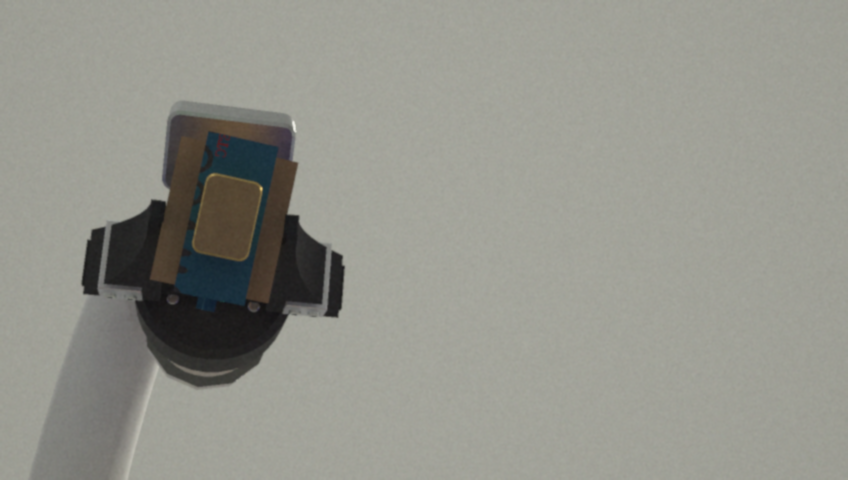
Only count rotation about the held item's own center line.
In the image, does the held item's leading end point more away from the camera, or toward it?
toward

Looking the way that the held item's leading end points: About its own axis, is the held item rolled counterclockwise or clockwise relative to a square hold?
counterclockwise
